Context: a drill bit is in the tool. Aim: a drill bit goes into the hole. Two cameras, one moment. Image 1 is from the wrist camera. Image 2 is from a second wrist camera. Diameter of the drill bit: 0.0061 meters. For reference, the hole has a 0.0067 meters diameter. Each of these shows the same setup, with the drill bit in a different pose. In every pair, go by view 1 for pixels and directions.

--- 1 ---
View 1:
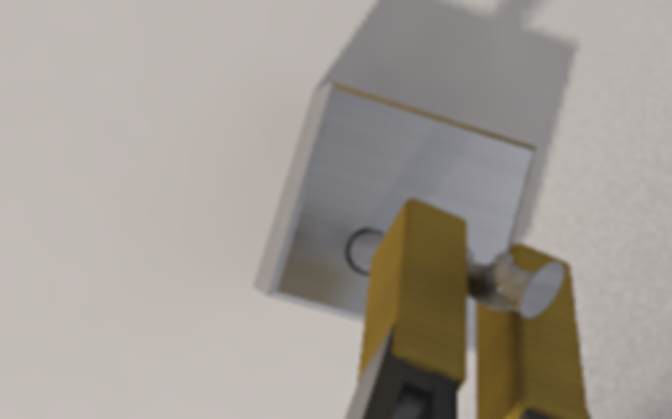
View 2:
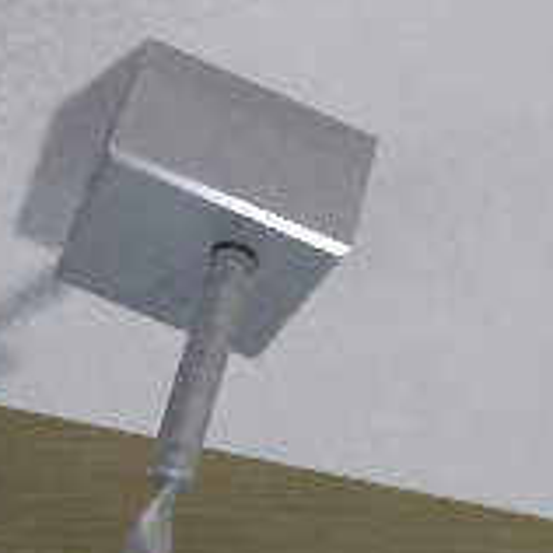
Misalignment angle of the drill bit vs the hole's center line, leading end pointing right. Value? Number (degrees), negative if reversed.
0
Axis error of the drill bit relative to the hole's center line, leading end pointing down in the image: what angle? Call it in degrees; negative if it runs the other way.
0
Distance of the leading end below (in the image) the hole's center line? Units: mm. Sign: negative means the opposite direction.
0.0
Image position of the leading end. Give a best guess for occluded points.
(368, 251)
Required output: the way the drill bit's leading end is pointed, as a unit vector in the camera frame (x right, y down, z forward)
[-0.28, 0.12, 0.95]

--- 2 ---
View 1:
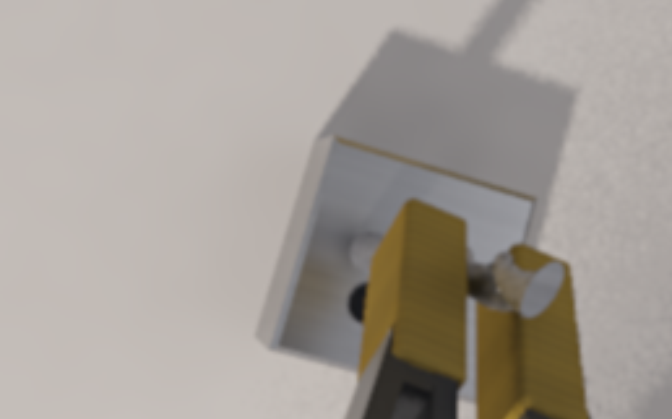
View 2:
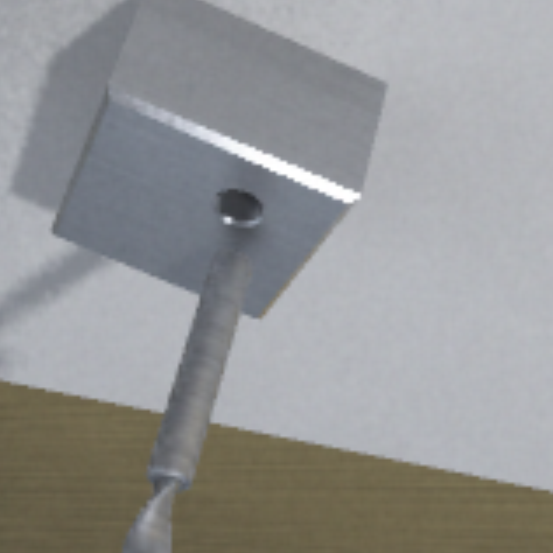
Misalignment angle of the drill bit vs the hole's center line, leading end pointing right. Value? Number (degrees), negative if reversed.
0
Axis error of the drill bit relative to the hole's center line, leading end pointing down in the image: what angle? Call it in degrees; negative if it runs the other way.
0
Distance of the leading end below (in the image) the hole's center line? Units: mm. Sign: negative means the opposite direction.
-8.4
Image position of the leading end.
(368, 251)
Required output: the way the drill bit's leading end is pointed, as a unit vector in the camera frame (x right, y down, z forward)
[-0.28, 0.12, 0.95]

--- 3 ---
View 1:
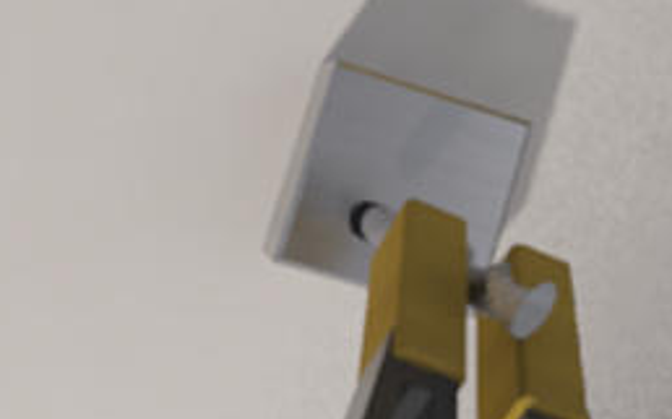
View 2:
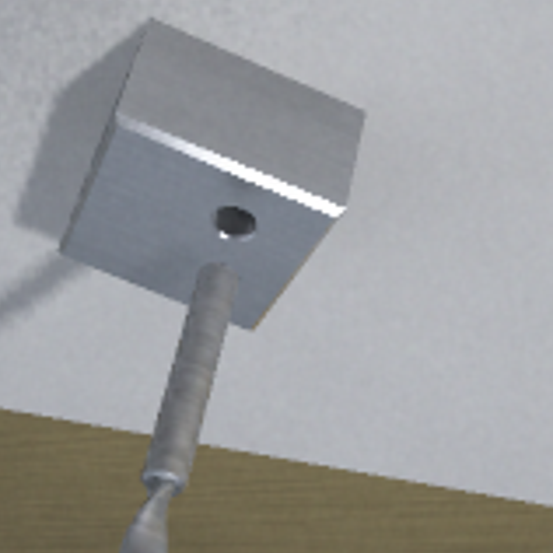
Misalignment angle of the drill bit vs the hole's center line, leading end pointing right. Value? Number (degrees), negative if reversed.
0
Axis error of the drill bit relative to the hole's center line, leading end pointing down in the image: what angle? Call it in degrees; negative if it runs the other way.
-1
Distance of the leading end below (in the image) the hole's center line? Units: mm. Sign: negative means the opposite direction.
-0.2
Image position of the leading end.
(380, 224)
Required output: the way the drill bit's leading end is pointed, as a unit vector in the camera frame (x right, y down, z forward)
[-0.24, 0.05, 0.97]

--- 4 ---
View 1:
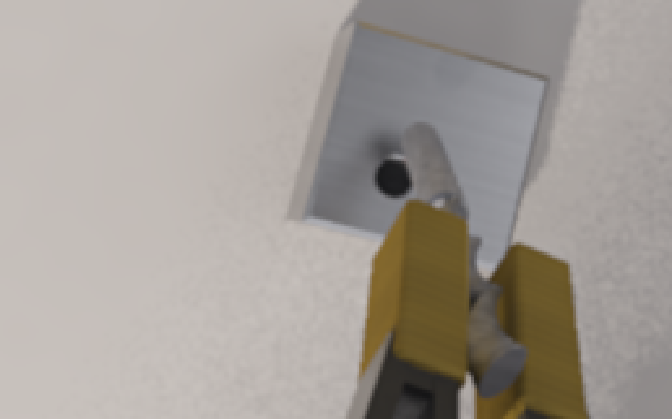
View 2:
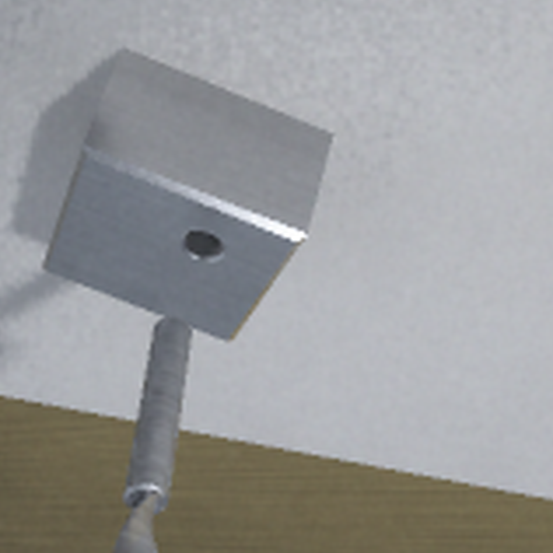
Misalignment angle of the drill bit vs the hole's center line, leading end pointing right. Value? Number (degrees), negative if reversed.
8
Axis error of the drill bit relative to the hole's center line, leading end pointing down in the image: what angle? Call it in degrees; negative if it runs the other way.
-18
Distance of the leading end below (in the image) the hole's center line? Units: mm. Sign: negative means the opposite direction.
-5.8
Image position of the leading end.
(420, 139)
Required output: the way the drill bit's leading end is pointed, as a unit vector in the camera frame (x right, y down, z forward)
[-0.13, -0.19, 0.97]
